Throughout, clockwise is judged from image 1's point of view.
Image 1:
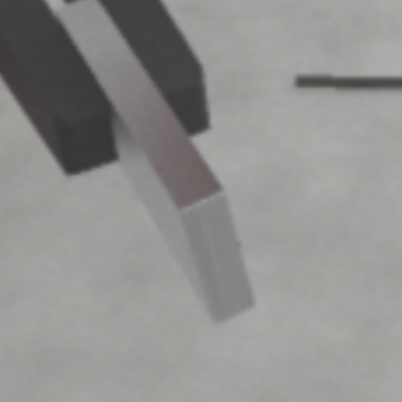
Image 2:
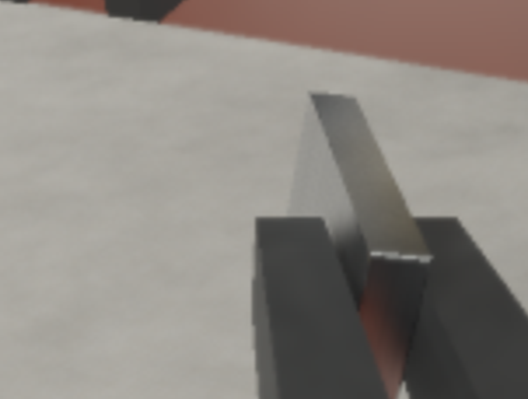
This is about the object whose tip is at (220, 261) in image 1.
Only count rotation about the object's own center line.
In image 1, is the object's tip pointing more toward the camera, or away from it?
toward

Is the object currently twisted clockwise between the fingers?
no

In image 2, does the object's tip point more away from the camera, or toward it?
away

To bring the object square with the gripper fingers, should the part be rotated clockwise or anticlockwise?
clockwise
